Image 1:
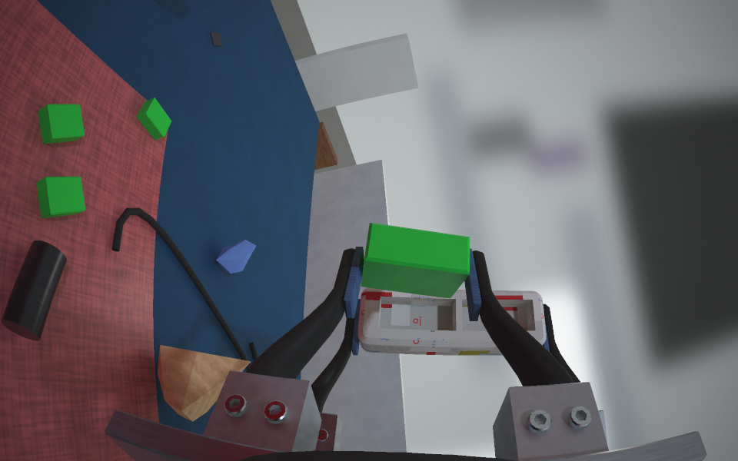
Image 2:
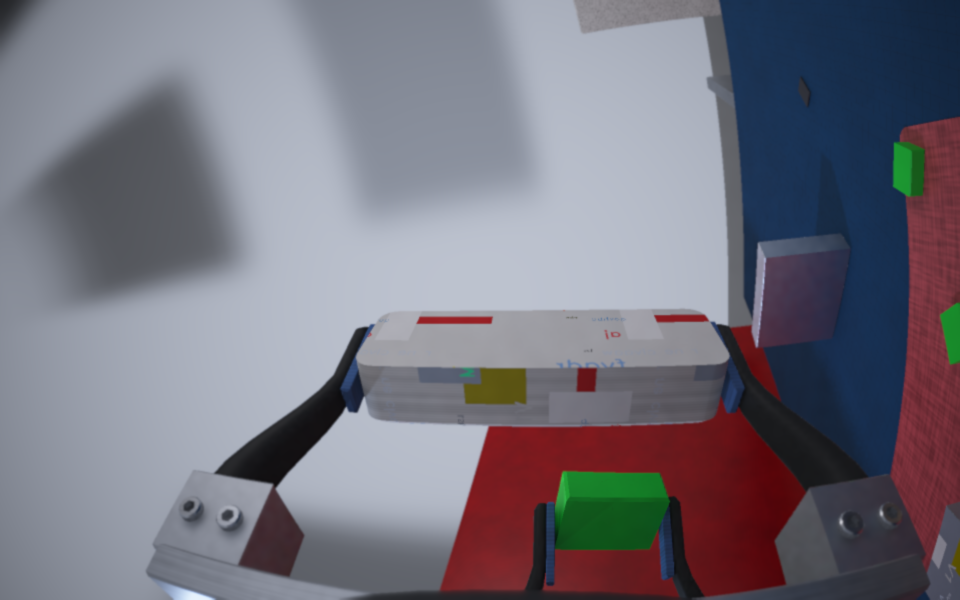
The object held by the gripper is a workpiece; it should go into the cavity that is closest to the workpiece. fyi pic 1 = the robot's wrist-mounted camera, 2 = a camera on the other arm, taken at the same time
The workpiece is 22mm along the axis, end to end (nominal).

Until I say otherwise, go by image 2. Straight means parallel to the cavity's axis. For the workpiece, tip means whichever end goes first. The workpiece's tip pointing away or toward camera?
away

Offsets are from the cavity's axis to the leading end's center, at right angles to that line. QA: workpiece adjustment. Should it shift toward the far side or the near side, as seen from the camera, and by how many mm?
Near side, 3 mm

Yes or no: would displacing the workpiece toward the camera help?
Yes

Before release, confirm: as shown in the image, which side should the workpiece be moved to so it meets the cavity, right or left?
Left

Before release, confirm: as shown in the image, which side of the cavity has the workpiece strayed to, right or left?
Right

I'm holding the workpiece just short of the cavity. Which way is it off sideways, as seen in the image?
Right.

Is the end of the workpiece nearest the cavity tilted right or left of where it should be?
right

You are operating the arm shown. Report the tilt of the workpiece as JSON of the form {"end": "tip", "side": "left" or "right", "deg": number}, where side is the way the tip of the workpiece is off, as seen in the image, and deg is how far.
{"end": "tip", "side": "right", "deg": 6.0}

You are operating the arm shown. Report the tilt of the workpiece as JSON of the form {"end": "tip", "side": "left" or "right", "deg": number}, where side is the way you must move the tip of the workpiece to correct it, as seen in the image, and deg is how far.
{"end": "tip", "side": "left", "deg": 6.0}
